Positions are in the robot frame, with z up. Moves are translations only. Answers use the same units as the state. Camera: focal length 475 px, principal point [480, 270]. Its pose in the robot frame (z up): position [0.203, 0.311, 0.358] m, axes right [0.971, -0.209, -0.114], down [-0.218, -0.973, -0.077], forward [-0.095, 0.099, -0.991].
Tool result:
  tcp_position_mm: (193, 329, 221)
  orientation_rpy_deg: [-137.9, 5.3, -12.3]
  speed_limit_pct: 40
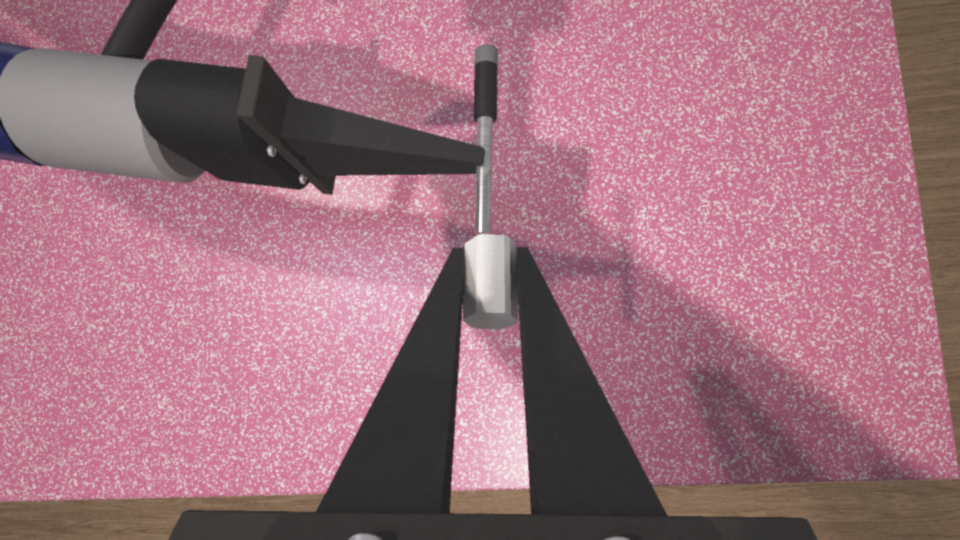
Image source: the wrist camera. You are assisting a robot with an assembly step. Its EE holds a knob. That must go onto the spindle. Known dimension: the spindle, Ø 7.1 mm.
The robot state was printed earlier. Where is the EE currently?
(193, 329, 221)
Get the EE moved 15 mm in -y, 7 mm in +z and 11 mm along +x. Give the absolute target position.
(204, 314, 228)
